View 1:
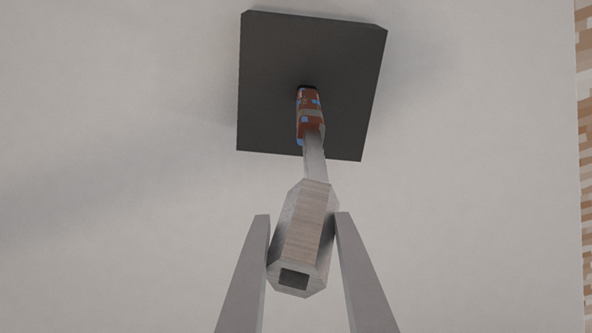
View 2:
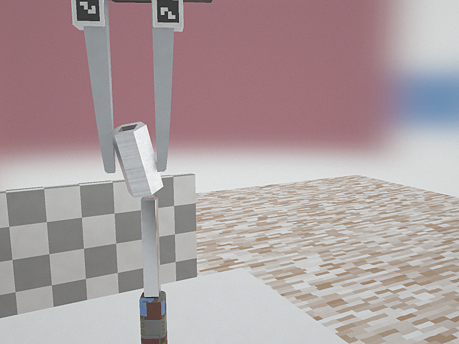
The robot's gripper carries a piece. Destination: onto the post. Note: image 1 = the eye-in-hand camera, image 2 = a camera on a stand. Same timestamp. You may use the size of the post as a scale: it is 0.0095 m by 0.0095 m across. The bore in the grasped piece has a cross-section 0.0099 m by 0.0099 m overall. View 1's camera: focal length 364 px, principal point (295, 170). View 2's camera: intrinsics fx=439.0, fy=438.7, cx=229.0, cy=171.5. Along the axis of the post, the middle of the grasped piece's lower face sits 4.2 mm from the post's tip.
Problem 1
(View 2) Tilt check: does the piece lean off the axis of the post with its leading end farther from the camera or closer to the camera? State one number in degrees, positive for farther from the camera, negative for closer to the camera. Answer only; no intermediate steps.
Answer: 11

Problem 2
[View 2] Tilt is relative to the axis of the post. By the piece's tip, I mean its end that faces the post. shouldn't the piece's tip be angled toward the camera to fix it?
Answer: yes

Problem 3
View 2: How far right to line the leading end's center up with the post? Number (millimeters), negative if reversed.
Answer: 1.8

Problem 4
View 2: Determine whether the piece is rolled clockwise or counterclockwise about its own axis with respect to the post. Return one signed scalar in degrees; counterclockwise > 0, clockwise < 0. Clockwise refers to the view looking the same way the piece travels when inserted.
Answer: -3

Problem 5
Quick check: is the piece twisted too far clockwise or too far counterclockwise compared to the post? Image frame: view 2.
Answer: clockwise

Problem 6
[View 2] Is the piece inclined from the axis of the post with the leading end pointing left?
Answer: no

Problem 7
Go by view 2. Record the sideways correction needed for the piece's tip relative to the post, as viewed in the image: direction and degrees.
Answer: Left, 13°
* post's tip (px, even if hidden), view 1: (317, 192)
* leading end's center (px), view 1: (313, 197)
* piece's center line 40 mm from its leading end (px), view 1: (293, 277)
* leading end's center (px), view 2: (145, 189)
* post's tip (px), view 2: (149, 196)
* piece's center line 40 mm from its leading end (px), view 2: (128, 129)
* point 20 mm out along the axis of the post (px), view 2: (147, 164)
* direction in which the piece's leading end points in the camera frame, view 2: [0.19, 0.90, 0.39]
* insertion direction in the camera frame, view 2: [0.00, 0.98, 0.18]
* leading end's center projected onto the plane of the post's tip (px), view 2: (146, 196)
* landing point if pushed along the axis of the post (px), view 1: (313, 192)
